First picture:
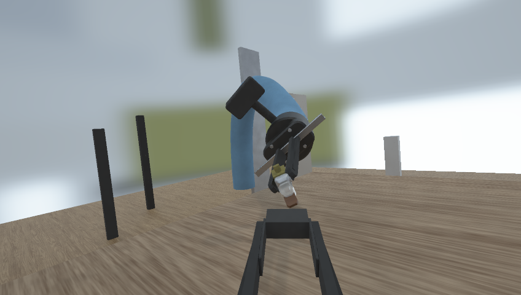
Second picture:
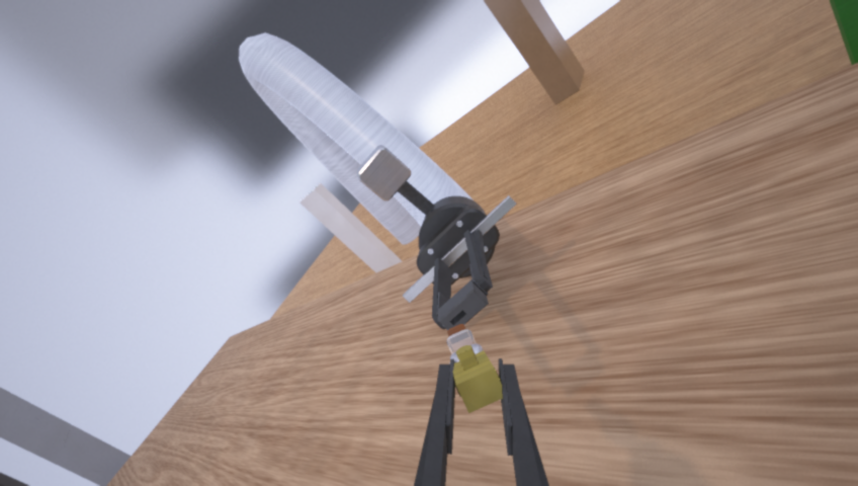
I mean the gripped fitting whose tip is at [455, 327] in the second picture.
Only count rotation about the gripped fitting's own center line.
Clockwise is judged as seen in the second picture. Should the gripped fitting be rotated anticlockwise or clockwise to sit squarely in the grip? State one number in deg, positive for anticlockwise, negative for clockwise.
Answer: -21
